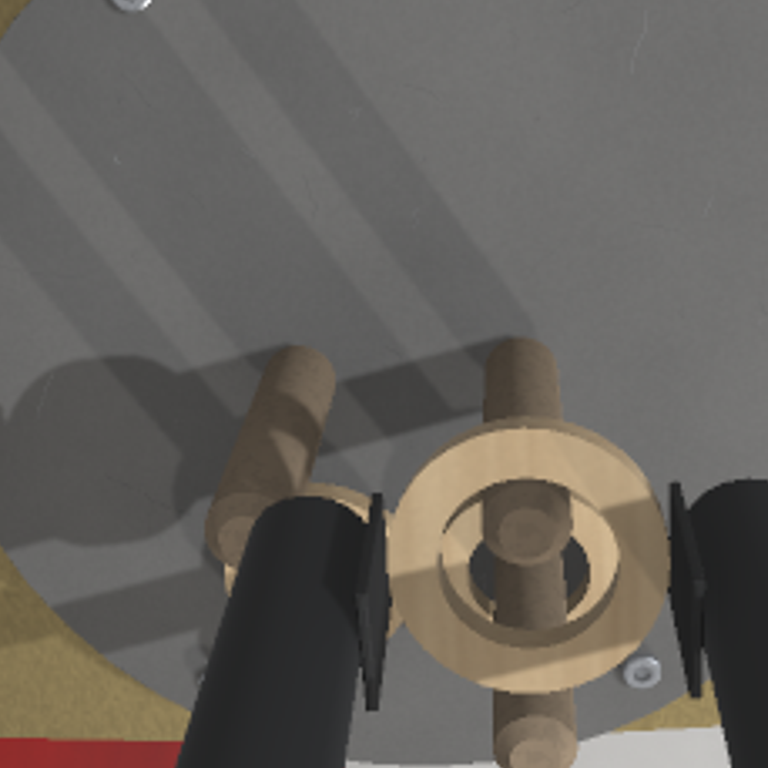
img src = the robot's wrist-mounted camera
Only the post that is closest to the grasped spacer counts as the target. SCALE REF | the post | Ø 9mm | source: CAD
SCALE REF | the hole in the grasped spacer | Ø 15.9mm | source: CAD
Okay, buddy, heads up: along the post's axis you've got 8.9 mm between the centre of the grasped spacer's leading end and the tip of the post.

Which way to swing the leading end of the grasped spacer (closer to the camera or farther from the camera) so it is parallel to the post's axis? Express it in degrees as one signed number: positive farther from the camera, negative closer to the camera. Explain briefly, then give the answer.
If it were straight, the grasped spacer would be seen about 29° from end-on
It's seen about 20° from end-on
Its back end leans 29 - 20 = 9° closer to the camera, so its leading end points farther from the camera
Answer: -9
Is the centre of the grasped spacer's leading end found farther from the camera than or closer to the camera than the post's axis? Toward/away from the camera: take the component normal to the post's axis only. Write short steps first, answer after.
Leading end at [529, 548], post at [527, 533]
Gap along the axis ≈ 8.9 mm
Pushed straight on, it lands at [528, 503]
Its miss has a component of 29.8 px closer to the camera
Scale that way ≈ 9.25 px/mm
Offset = 29.8 / 9.25 = 3.2 mm
Answer: Closer
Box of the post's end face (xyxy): [498, 508, 555, 558]
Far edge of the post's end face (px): [528, 558]
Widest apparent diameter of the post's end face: 57 px
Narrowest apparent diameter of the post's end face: 50 px
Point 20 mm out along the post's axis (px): [531, 646]
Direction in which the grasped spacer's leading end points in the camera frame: [0.06, -0.19, 0.98]
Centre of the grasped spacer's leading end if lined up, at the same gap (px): [529, 579]
